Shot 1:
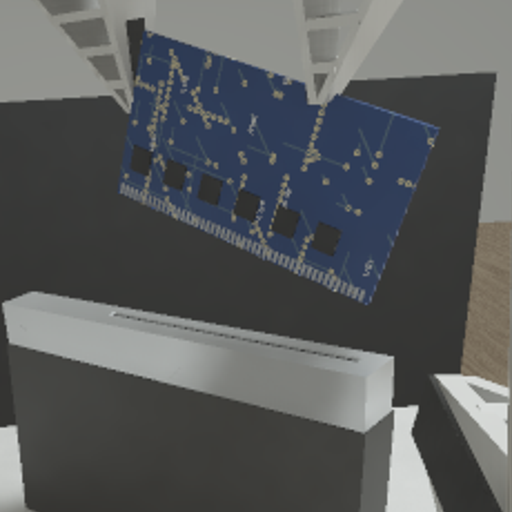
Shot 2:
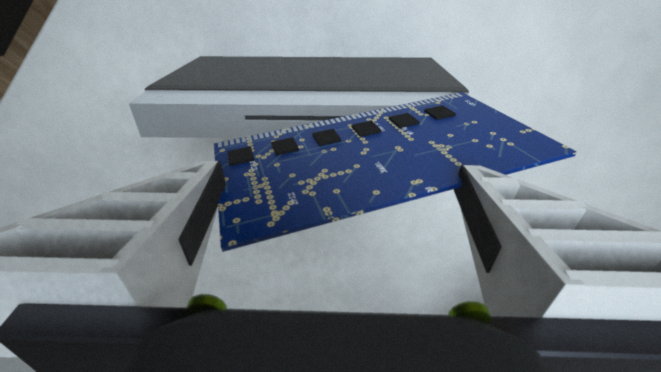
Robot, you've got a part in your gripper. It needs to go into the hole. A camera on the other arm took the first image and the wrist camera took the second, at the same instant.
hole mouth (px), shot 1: [220, 333]
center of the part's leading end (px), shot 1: [233, 243]
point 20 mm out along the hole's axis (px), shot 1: [217, 274]
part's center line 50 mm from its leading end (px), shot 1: [276, 83]
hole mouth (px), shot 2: [350, 119]
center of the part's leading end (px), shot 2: [347, 117]
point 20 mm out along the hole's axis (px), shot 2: [352, 140]
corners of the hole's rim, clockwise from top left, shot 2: [249, 116], [453, 118], [452, 122], [249, 120]
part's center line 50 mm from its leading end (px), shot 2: [414, 191]
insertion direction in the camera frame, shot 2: [0.02, -0.59, 0.81]
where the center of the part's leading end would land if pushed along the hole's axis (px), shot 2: [346, 91]
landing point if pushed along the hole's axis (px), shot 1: [236, 320]
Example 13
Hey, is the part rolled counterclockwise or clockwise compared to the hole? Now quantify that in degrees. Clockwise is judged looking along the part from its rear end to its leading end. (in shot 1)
counterclockwise, 4°
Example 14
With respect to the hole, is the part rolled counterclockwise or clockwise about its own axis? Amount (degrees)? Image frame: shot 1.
counterclockwise, 4°
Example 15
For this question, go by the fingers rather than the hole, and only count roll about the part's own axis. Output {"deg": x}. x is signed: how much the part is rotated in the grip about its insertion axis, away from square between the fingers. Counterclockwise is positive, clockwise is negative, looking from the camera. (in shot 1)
{"deg": 5}
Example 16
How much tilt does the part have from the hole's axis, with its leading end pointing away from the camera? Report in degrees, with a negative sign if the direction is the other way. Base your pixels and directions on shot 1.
10
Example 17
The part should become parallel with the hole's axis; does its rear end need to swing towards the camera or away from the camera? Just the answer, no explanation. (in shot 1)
away
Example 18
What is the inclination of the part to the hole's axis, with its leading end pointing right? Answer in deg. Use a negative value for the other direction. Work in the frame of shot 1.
-16
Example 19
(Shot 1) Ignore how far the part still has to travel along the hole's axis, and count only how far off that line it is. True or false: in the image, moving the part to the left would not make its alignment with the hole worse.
True
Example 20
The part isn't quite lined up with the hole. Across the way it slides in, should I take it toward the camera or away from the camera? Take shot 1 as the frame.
toward
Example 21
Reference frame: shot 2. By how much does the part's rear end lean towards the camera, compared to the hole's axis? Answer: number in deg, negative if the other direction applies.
0
